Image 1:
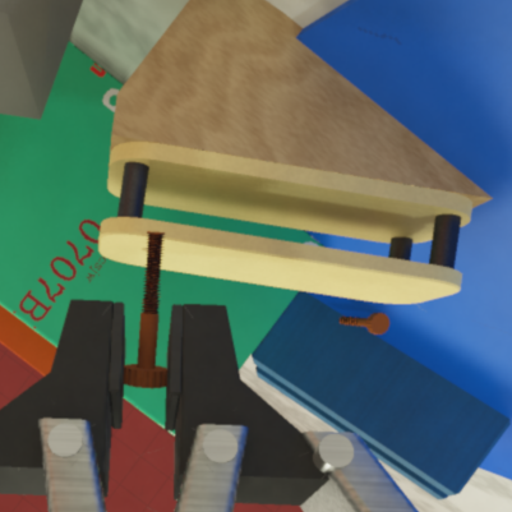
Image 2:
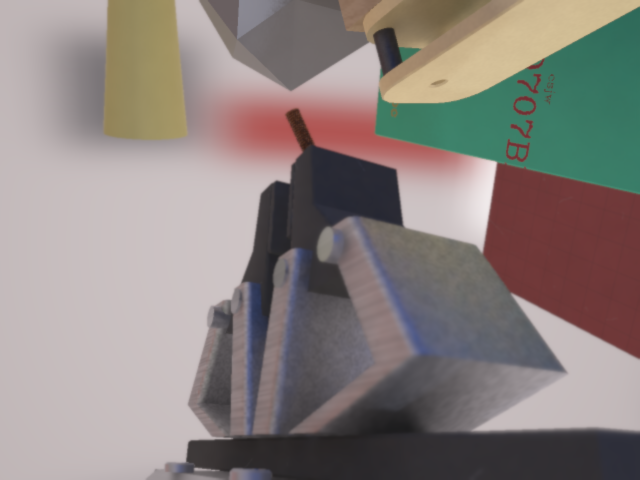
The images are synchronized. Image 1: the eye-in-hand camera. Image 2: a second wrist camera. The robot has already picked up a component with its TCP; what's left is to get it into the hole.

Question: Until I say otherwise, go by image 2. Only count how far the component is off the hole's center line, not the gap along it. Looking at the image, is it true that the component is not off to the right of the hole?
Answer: Yes

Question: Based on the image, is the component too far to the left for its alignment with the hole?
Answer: Yes

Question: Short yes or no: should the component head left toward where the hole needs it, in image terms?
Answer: No

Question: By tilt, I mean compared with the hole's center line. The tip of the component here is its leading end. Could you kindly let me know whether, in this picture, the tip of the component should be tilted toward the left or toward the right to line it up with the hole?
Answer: The tip should be tilted toward the right.

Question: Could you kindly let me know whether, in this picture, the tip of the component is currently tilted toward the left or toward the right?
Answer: The tip is tilted toward the left.

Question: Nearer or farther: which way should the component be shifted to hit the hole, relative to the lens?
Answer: Farther

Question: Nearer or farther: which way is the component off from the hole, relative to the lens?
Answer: Nearer
